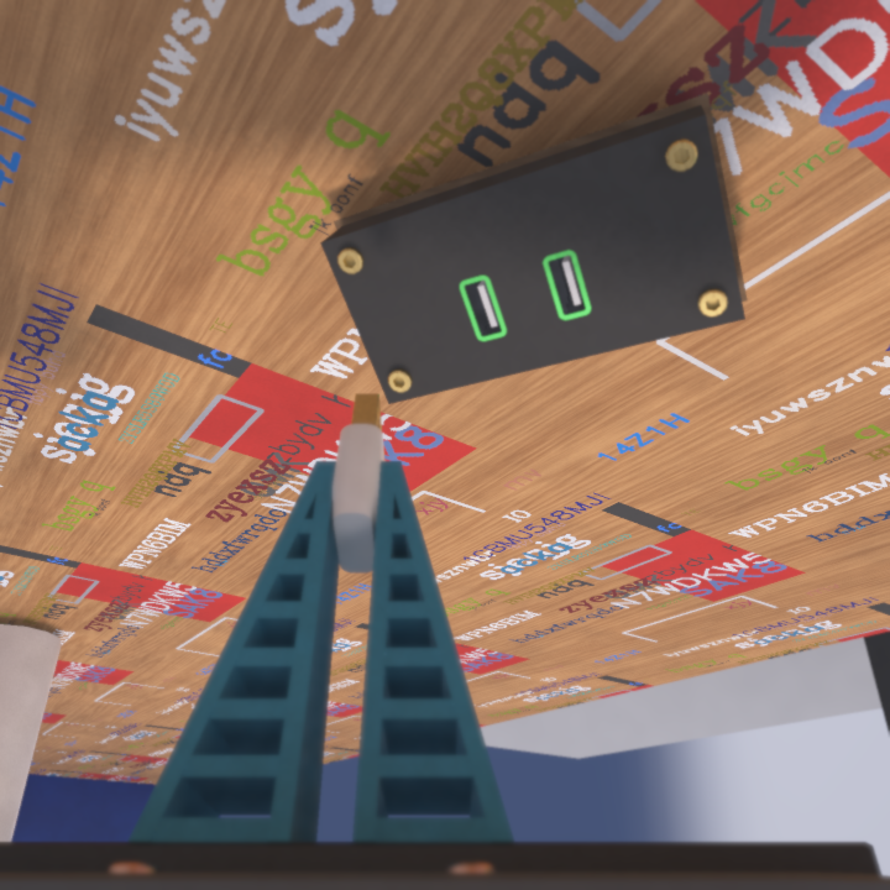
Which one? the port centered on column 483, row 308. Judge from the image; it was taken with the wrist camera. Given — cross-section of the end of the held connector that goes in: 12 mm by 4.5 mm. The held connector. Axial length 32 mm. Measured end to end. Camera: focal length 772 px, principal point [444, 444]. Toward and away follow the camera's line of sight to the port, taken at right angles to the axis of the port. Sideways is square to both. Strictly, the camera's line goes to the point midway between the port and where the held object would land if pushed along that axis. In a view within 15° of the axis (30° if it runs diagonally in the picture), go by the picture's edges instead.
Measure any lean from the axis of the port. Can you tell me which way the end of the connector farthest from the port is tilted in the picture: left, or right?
Right
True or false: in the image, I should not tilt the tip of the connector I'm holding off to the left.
True
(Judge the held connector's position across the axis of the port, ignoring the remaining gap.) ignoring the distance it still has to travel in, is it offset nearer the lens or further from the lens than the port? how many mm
further from the lens, 16 mm
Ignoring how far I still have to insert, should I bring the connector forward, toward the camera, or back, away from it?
I should bring it forward.
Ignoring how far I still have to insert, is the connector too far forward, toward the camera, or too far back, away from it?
It's too far back.
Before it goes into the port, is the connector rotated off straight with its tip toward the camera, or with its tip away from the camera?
It's rotated with its tip toward the camera.
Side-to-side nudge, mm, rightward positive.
9 mm
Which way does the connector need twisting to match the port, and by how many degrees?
Counterclockwise, 22°
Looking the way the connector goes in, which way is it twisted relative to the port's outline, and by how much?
Clockwise, 22°
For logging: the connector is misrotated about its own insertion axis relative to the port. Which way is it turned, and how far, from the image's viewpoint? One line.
clockwise 22 degrees
